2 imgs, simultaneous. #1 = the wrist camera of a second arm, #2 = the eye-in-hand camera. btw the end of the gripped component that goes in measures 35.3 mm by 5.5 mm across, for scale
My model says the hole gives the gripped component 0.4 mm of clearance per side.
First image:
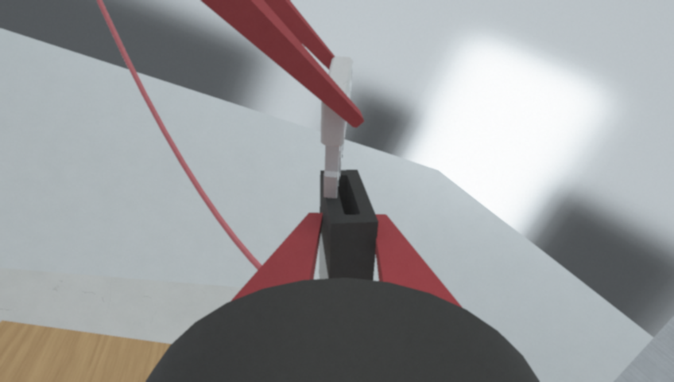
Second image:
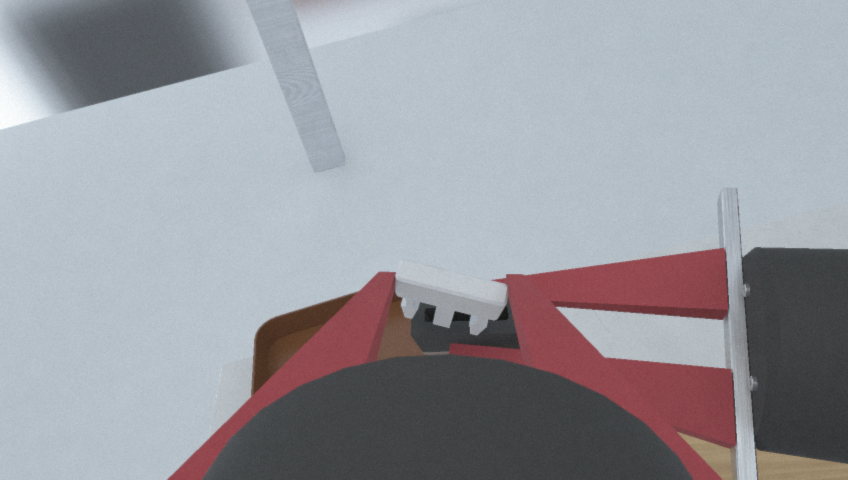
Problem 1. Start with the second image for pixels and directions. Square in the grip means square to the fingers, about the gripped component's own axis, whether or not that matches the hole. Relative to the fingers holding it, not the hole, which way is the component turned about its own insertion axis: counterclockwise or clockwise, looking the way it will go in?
Clockwise

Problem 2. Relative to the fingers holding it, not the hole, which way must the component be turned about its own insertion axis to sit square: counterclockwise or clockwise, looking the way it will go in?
Counterclockwise

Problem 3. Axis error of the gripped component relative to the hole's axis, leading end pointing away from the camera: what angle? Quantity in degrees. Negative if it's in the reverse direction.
5.7

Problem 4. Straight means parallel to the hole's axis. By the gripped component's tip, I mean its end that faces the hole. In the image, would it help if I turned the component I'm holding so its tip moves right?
Yes

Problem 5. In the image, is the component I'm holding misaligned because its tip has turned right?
No

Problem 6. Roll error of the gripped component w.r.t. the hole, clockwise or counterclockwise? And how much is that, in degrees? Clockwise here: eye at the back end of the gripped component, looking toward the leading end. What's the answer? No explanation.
clockwise, 11.8 deg

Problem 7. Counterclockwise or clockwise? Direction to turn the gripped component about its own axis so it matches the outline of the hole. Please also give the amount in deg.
counterclockwise, 11.8 deg
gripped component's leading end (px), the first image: (334, 174)
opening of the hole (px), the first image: (345, 193)
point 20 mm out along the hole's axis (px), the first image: (348, 148)
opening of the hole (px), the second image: (465, 313)
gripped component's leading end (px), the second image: (442, 320)
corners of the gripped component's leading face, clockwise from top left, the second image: (407, 305), (480, 323), (477, 335), (404, 317)
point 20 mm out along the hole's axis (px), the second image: (460, 297)
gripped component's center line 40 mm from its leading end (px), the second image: (451, 286)
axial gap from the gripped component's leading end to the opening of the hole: 4.6 mm
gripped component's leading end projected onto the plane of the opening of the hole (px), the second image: (443, 323)
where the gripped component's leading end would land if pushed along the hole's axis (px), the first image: (333, 183)

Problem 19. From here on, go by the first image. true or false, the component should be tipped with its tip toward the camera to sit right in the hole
true

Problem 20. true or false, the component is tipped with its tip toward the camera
false

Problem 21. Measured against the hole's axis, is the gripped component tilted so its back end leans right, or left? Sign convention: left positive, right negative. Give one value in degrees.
-1.0
